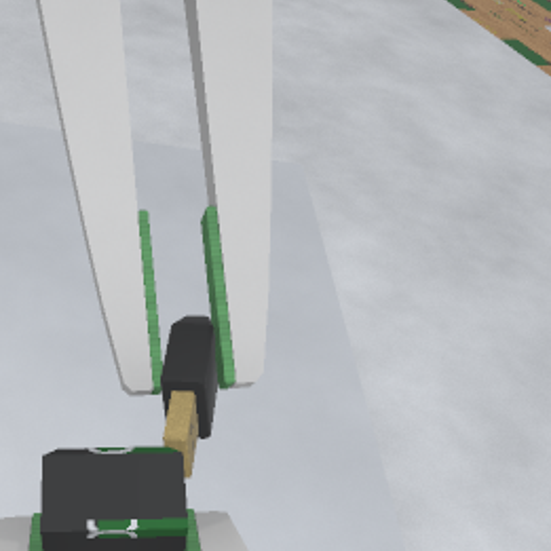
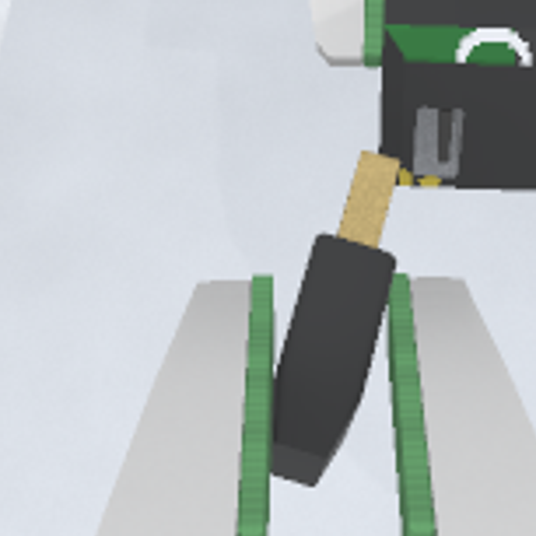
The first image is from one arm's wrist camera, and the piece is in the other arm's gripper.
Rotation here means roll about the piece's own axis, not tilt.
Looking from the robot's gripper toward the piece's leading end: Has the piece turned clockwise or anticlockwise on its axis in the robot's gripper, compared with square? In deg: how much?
Clockwise, 6.8°
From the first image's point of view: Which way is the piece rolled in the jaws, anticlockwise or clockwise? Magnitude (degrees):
Anticlockwise, 6.8°
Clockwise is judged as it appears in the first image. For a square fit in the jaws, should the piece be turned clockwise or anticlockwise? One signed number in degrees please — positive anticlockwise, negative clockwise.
-6.8
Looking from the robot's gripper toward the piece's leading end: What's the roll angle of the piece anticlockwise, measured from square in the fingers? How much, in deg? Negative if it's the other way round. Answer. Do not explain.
-6.8
